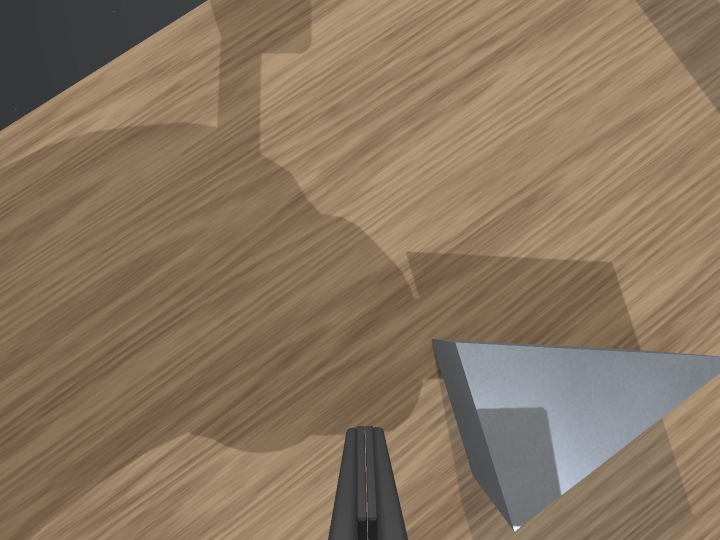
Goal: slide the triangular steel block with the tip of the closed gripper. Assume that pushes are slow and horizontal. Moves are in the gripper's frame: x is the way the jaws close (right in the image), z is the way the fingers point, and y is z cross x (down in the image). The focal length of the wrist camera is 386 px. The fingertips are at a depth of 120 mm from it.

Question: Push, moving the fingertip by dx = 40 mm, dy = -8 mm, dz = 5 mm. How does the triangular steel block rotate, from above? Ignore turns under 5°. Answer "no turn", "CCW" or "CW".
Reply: no turn

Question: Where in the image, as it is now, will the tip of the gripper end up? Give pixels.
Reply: [490, 402]

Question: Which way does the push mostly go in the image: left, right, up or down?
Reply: right

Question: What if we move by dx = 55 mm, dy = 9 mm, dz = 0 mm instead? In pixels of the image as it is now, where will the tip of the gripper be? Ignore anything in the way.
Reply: [536, 454]

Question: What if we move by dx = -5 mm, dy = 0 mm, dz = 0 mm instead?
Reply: [348, 437]
